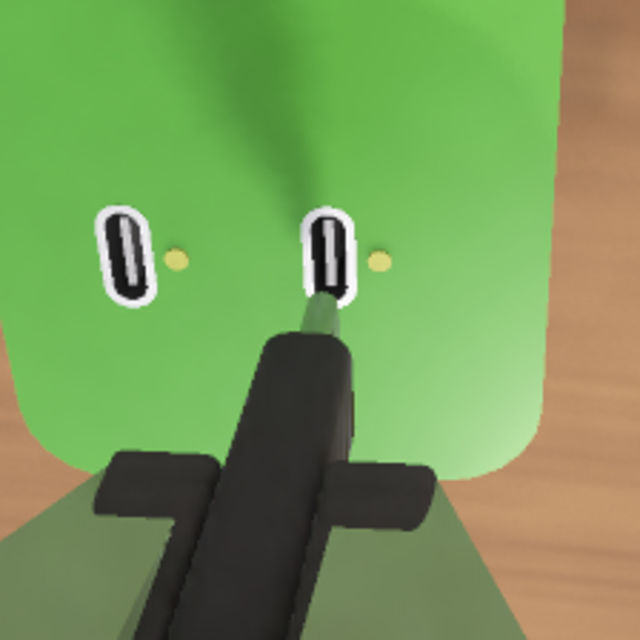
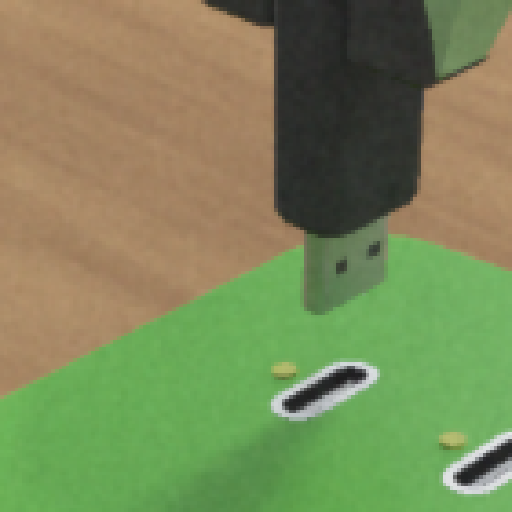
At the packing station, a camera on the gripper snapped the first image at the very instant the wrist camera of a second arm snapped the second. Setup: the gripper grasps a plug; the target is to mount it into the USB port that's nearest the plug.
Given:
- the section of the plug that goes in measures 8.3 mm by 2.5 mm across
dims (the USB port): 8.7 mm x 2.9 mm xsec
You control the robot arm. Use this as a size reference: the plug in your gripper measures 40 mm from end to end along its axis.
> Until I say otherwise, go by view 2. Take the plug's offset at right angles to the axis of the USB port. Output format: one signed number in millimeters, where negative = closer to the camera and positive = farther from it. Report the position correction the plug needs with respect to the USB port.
-2.1

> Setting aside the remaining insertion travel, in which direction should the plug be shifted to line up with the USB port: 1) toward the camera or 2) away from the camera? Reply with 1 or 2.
1

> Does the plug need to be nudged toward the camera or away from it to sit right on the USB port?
Toward it

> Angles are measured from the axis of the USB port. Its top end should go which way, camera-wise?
Away from the camera.

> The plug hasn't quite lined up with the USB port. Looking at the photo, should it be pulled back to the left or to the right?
It should be pulled back to the left.

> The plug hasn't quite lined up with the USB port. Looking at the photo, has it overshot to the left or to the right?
It has overshot to the right.

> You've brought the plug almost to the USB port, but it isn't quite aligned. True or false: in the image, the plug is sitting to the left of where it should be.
False

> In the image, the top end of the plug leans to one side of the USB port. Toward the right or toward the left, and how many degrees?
Toward the right, 3°

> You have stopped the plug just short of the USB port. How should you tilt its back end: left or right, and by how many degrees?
Left, 3°
